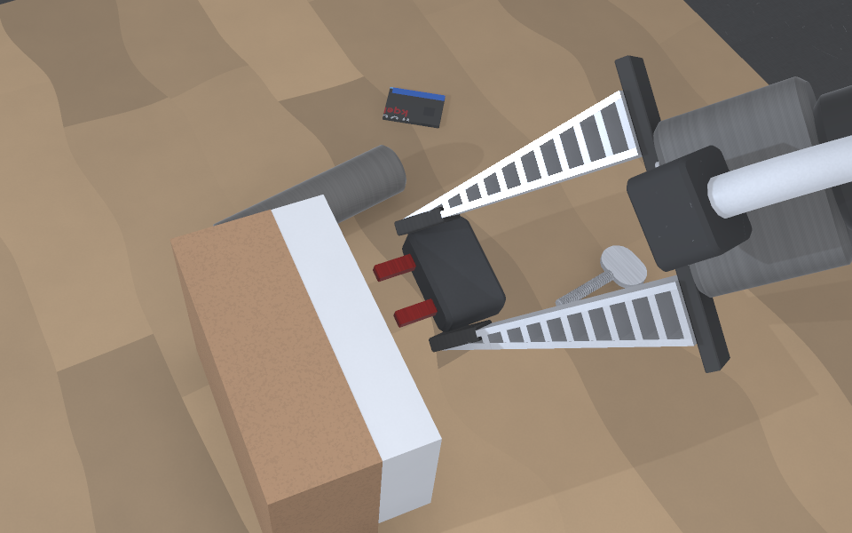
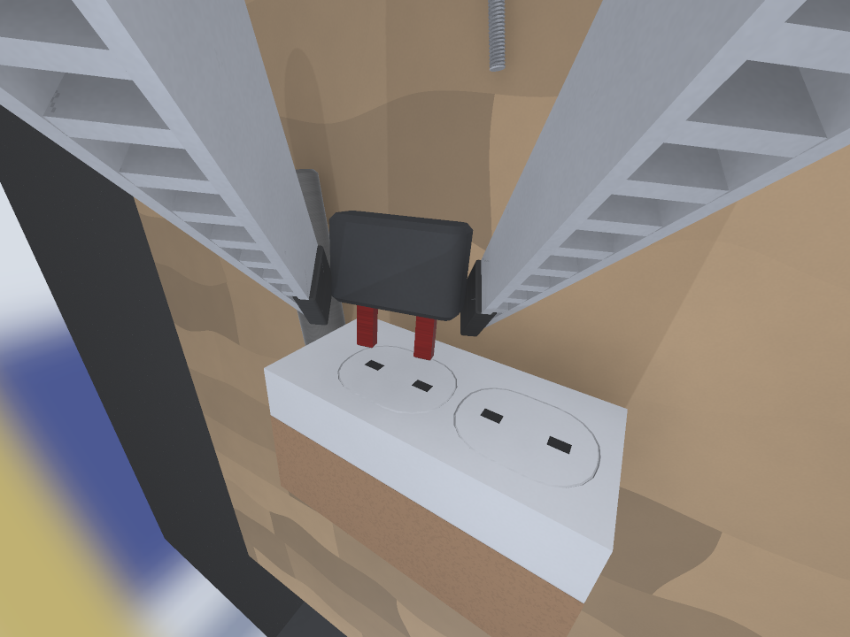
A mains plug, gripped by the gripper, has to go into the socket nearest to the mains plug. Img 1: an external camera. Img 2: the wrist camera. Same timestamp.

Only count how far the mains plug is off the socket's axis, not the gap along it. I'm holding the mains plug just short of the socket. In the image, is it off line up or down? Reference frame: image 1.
up

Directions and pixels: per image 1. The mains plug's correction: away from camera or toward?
Away from the camera.

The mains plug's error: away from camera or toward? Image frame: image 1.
Toward the camera.

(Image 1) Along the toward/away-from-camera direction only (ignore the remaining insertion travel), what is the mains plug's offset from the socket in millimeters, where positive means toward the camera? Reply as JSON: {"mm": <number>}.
{"mm": 1}

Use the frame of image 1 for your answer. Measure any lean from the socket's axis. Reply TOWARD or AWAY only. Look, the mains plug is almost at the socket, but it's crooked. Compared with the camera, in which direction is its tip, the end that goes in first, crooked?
TOWARD

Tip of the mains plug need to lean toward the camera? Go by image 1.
No

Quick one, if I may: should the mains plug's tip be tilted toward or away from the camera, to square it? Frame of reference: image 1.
Away
